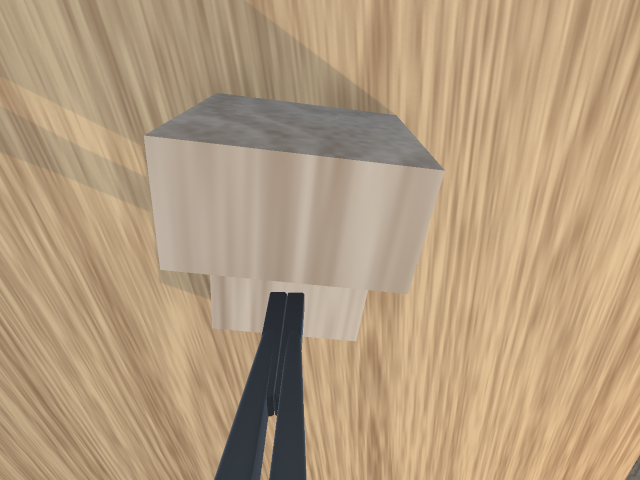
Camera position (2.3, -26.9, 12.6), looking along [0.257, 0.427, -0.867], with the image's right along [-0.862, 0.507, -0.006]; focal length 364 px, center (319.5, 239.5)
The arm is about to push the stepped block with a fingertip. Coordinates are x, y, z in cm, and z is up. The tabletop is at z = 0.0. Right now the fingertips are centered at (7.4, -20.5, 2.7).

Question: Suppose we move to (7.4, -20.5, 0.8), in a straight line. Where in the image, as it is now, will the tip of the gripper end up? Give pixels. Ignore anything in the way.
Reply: (291, 268)

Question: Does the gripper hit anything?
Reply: Yes
